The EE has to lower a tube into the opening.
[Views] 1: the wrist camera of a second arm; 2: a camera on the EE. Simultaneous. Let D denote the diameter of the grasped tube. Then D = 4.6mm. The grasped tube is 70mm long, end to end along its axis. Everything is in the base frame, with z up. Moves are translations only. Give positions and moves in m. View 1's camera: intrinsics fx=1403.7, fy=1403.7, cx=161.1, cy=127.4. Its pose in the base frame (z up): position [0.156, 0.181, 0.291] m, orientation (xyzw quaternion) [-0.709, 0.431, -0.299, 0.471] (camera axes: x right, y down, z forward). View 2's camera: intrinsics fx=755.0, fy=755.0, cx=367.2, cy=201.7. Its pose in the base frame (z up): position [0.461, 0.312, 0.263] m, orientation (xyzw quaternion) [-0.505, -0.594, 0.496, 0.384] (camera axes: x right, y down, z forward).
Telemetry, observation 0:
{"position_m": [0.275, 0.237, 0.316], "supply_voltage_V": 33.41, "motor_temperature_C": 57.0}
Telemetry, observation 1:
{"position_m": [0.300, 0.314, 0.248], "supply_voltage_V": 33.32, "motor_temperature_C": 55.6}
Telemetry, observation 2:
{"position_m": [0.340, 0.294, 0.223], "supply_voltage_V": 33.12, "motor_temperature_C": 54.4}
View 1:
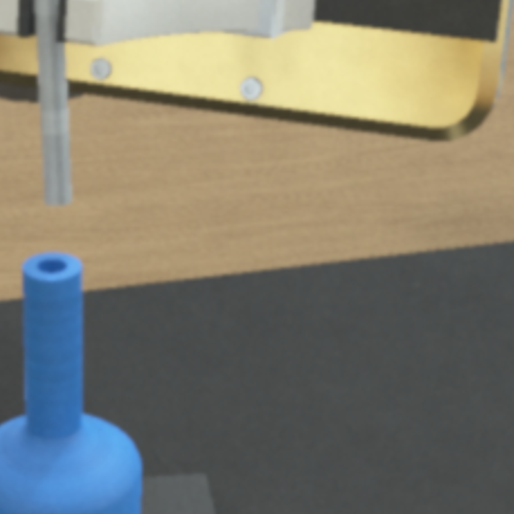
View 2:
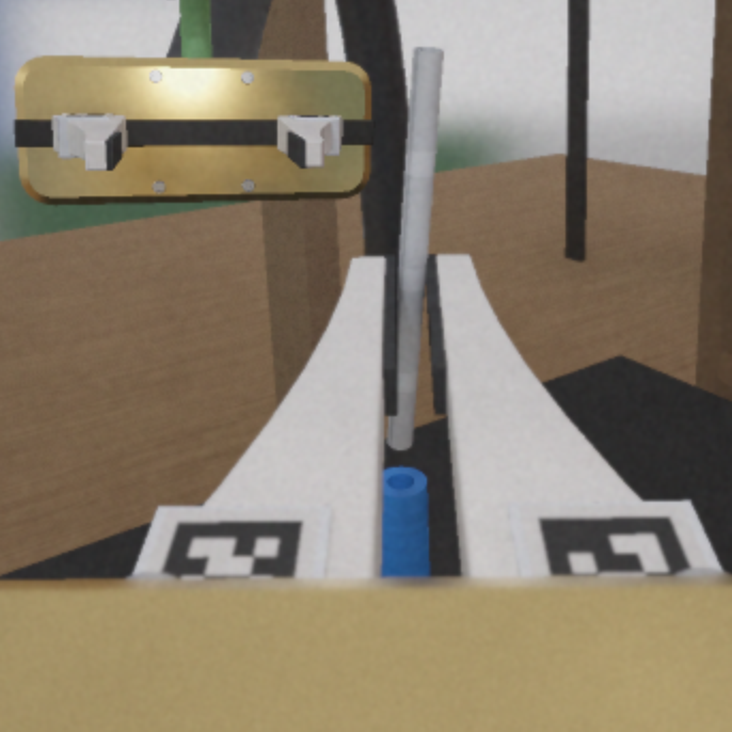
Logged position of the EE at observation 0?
[0.275, 0.237, 0.316]

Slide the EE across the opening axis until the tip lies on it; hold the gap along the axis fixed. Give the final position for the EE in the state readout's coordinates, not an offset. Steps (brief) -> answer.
Now at [0.340, 0.294, 0.223]
Move by [-0.003, -0.001, 0.000]
x: 0.340 - 0.003 = 0.337
y: 0.294 - 0.001 = 0.293
z: 0.223 + 0.000 = 0.223
Answer: [0.337, 0.293, 0.223]

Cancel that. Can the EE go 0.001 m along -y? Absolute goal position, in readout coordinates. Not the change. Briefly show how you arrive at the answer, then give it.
Now at [0.340, 0.294, 0.223]
Move by [0.000, -0.001, 0.000]
x: 0.340 + 0.000 = 0.340
y: 0.294 - 0.001 = 0.293
z: 0.223 + 0.000 = 0.223
Answer: [0.340, 0.293, 0.223]
